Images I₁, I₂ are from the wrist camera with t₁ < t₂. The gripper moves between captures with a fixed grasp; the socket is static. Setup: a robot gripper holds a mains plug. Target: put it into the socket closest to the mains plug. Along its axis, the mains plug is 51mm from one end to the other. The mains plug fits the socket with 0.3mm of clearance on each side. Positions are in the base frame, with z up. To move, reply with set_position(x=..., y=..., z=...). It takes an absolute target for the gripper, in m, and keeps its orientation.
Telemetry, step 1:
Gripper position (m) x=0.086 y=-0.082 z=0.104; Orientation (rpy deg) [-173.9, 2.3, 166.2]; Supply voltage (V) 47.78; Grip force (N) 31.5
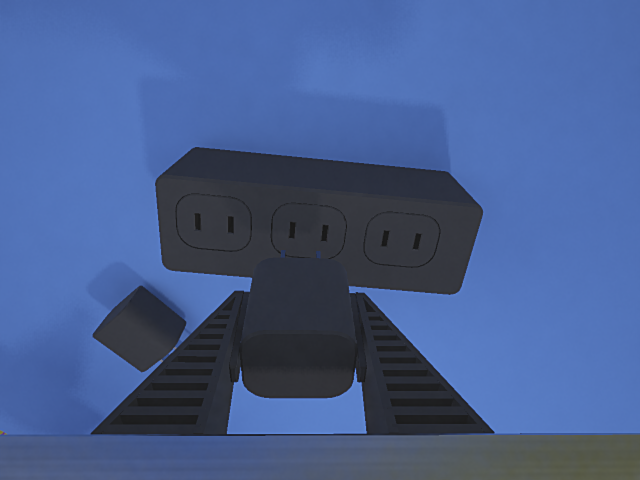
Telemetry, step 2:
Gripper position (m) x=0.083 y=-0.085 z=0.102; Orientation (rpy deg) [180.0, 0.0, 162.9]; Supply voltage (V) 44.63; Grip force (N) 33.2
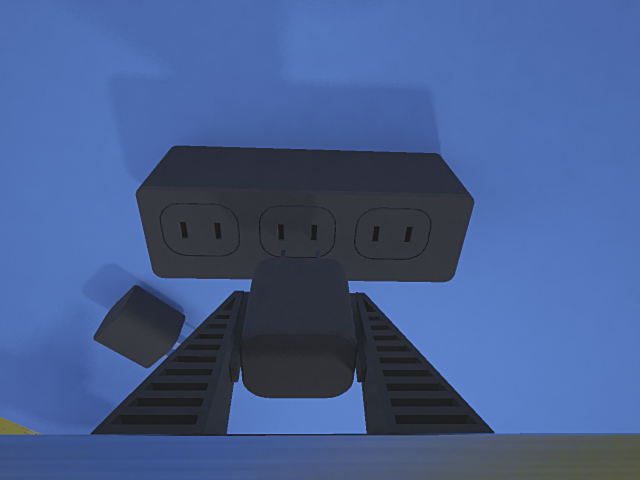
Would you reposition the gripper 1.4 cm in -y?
set_position(x=0.083, y=-0.099, z=0.102)
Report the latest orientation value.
[180.0, 0.0, 162.9]
